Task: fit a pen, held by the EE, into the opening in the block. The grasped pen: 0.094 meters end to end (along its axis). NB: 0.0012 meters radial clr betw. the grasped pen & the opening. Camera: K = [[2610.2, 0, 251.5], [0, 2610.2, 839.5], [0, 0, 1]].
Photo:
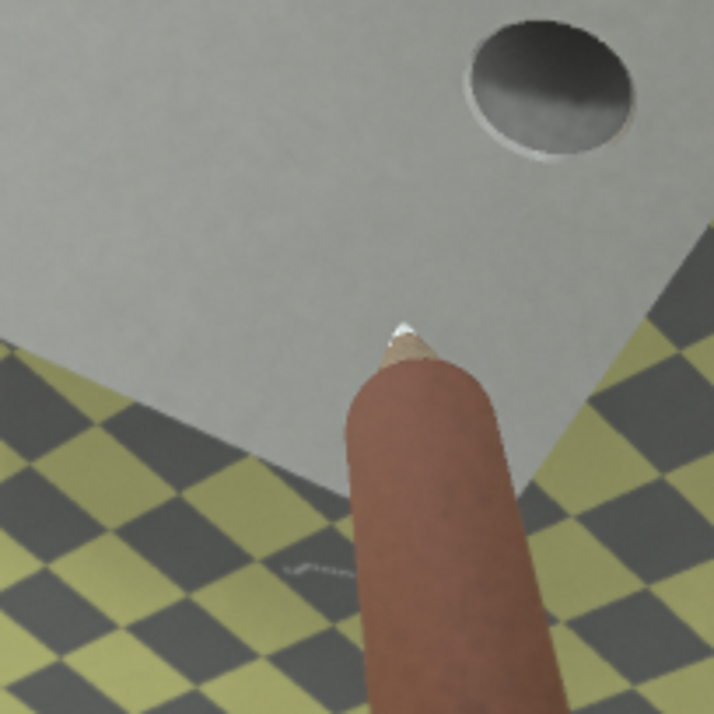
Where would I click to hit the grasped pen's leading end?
(403, 330)
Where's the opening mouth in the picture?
(549, 93)
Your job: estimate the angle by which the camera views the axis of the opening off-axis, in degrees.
40.8
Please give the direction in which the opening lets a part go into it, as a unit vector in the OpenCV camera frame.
[0.28, -0.80, 0.53]
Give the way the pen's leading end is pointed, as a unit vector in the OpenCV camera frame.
[0.00, -0.46, 0.89]
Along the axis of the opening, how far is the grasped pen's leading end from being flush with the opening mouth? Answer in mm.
21.9 mm
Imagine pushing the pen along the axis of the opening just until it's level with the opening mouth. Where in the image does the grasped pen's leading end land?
(488, 97)
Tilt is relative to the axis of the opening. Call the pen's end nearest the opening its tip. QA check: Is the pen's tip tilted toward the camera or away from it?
The tip is tilted 32.0° away from the camera.
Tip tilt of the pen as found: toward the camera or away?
As found, the tip is tilted 32.0° away from the camera.
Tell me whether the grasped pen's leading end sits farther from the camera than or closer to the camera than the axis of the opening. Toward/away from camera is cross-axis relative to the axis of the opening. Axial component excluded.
farther
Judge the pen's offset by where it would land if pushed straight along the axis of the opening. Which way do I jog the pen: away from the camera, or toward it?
toward
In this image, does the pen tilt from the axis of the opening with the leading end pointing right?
no
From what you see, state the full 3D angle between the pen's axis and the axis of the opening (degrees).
33.0
